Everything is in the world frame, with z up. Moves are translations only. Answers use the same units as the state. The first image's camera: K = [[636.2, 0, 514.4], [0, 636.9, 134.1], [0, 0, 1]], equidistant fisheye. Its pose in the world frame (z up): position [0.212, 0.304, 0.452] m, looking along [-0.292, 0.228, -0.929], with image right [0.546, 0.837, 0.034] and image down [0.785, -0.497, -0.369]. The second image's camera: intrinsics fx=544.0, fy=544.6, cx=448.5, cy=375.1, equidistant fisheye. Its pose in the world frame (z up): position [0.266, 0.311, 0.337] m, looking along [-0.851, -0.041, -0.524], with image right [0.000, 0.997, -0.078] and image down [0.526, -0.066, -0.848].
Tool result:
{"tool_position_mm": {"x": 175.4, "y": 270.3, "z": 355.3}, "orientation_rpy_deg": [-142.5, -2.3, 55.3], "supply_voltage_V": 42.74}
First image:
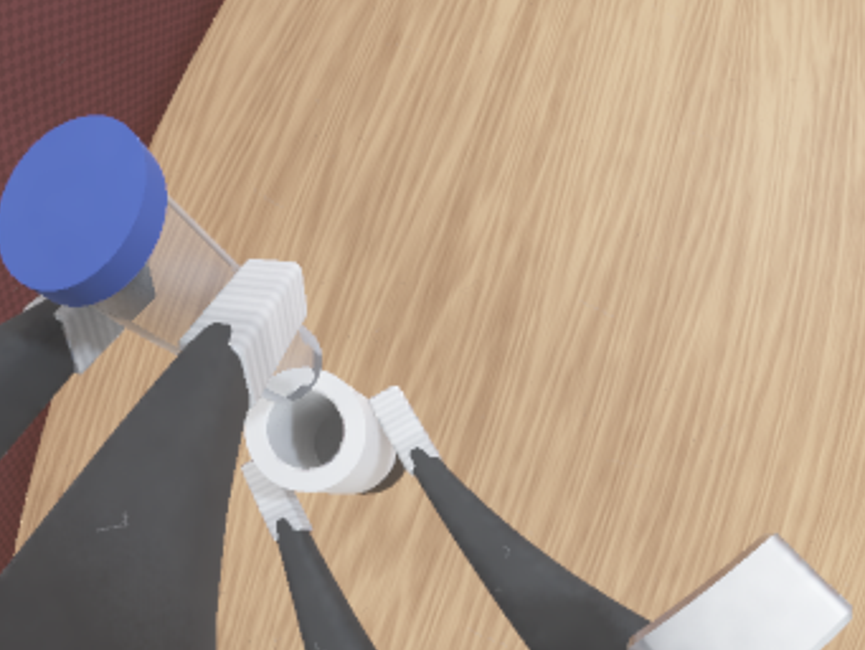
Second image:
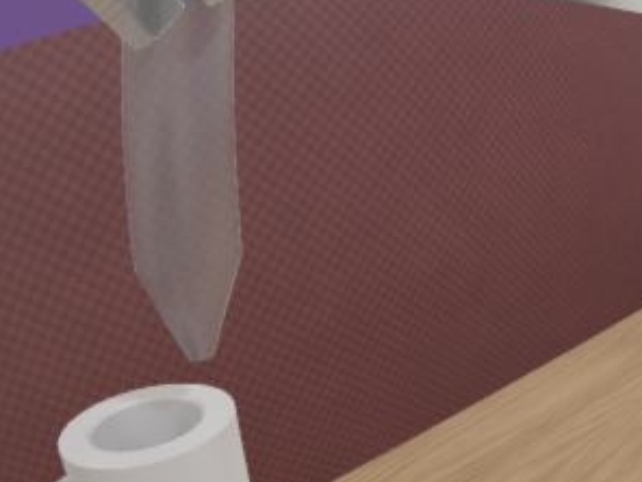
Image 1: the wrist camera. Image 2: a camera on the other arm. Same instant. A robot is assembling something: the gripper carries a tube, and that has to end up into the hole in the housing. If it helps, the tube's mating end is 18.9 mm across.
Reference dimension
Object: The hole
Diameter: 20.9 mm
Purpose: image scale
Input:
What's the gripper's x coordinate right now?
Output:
175.4 mm
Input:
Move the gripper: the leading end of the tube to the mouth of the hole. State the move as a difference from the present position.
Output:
{"x": 10.7, "y": -9.0, "z": -5.6}
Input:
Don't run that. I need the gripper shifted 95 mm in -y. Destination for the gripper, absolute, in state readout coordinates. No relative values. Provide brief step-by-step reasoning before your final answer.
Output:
Now at {"x": 175.4, "y": 270.3, "z": 355.3}
Move by {"x": 0.0, "y": -95.0, "z": 0.0}
x: 175.4 + 0.0 = 175.4
y: 270.3 - 95.0 = 175.3
z: 355.3 + 0.0 = 355.3
=> {"x": 175.4, "y": 175.3, "z": 355.3}
